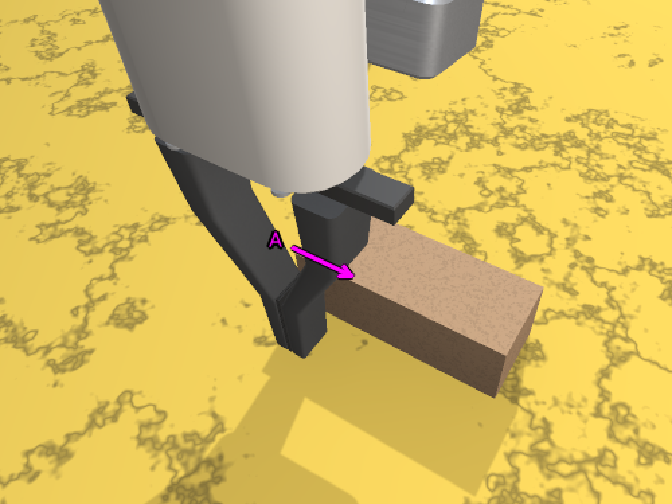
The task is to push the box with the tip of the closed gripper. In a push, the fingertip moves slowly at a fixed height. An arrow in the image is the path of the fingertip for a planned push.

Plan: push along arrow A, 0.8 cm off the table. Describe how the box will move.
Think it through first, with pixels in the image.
The push goes from [293, 247] to [351, 275].
In the image, it goes mostly right.
The center of mass is at [415, 294]. Projected to the push's height, it's at [415, 305].
The push's line passes through the center of mass.
Pushing right, through the center of mass, slides it with almost no turn.
Answer: It slides along with almost no turn.
